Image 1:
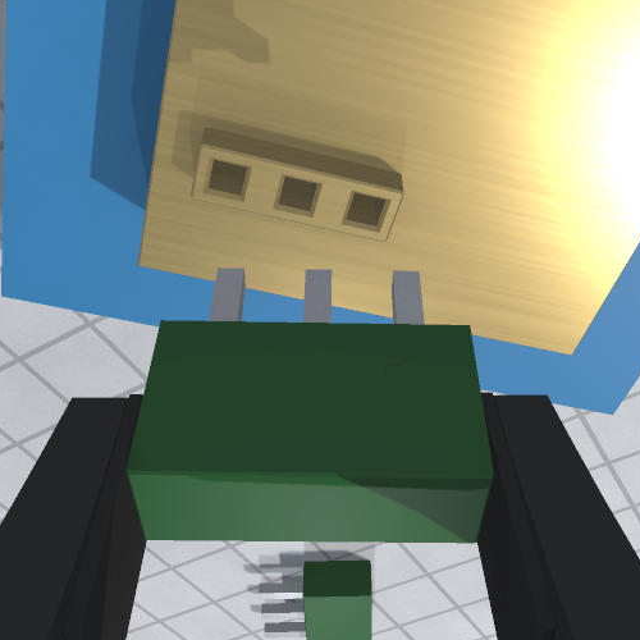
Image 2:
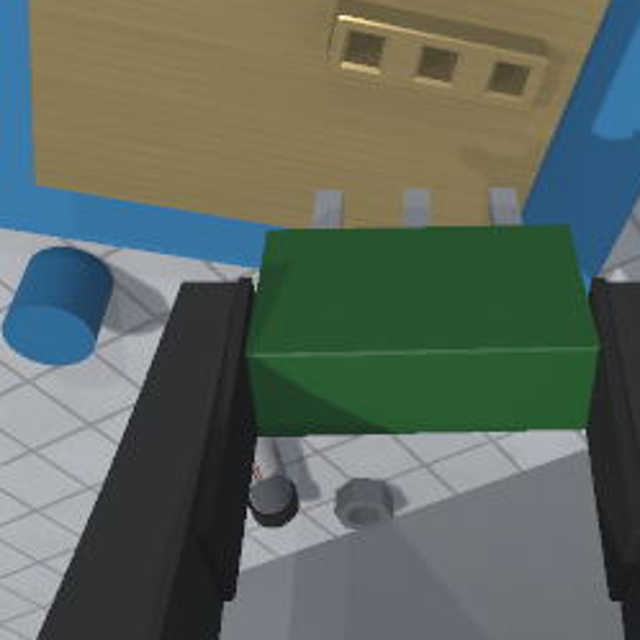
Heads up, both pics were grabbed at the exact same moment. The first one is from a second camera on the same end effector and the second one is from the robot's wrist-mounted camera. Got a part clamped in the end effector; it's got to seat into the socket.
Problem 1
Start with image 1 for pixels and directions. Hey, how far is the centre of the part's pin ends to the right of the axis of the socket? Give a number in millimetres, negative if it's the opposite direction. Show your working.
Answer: Leading end at (318, 279), socket at (297, 196)
Gap along the axis ≈ 28.2 mm
Pushed straight in, it lands at (321, 176)
Its miss has a component of 22.9 px right
Scale that way ≈ 6.0 px/mm
Offset = 22.9 / 6.0 = 3.8 mm
=> 3.8
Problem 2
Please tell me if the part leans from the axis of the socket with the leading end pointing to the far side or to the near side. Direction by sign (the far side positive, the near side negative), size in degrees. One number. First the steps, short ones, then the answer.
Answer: If it were straight, the part would be seen about 37° from end-on
It's seen about 42° from end-on
Its rear end leans 42 - 37 = 5° to the far side, so its leading end points to the near side
=> -5
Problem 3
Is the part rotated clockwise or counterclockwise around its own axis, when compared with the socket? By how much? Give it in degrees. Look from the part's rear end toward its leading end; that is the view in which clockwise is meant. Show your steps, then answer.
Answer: Across its leading end, its midline runs from (218, 277) to (418, 281)
Matched to the socket, that would run from (219, 259) to (413, 298)
So it's rolled about 14° counterclockwise
=> counterclockwise, 14 deg
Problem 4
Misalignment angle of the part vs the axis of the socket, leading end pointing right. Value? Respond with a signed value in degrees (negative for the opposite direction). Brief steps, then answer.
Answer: Leading end at (318, 279)
30 mm back along its center line: (312, 457)
If it were straight, that would be at (314, 443)
The difference has a component of 0.9 px left
At about 9.03 px/mm, that's 0.9 / 9.03 = 0.1 mm
Its rear end leans asin(0.1 / 30) = 0° that way
=> 0
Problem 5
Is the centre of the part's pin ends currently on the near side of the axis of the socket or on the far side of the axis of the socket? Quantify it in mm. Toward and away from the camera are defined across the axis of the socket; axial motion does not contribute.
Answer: near side, 4.0 mm
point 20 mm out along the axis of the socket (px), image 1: (292, 266)
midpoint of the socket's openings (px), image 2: (438, 67)
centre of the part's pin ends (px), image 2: (416, 199)
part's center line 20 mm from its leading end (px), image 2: (419, 293)
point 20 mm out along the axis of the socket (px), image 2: (442, 142)
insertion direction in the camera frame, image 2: [-0.02, -0.67, 0.75]
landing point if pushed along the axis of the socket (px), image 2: (413, 87)
